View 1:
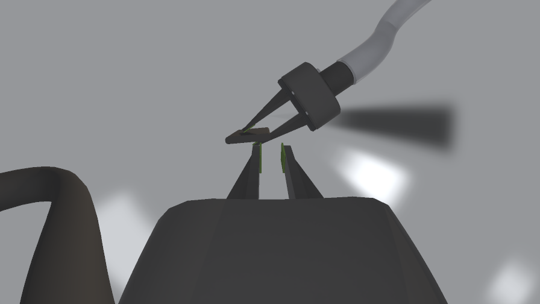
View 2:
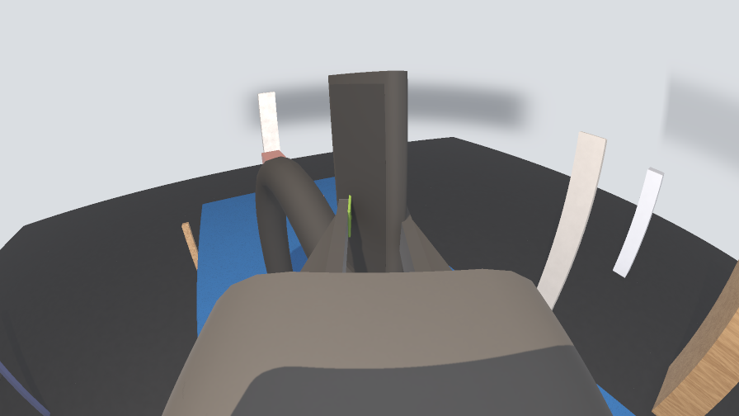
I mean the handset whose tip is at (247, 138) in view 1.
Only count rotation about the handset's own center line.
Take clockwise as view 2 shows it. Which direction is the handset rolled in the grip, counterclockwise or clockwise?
Counterclockwise
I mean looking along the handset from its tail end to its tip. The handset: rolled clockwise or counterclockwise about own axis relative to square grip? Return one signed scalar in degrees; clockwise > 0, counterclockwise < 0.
-30
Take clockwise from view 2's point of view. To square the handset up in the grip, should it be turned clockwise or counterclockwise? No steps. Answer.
Clockwise
